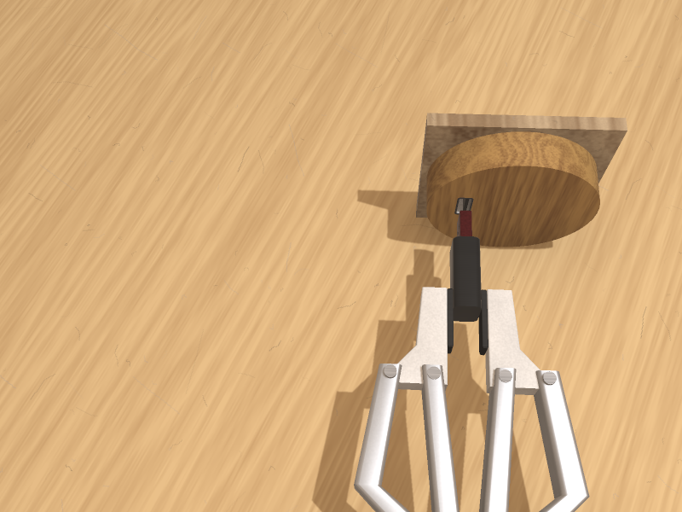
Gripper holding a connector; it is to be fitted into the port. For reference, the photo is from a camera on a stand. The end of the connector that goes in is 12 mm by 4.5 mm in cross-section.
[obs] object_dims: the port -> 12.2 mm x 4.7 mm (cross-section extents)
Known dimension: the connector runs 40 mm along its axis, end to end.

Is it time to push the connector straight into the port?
Yes. It's lined up and straight, so slide it straight in.
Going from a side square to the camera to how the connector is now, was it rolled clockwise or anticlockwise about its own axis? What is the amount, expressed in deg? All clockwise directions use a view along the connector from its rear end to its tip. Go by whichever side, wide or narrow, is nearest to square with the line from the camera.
Clockwise, 7 degrees
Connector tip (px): (464, 217)
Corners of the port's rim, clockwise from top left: (459, 198), (471, 198), (468, 213), (456, 213)
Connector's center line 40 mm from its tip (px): (465, 313)
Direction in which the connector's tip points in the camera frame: [0.05, -0.91, 0.42]
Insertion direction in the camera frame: [0.05, -0.91, 0.42]
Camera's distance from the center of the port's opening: 30.0 cm
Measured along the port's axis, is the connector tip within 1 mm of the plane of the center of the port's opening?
No
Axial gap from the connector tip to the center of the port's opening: 5 mm
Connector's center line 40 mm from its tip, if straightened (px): (465, 313)
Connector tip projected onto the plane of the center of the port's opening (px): (463, 206)
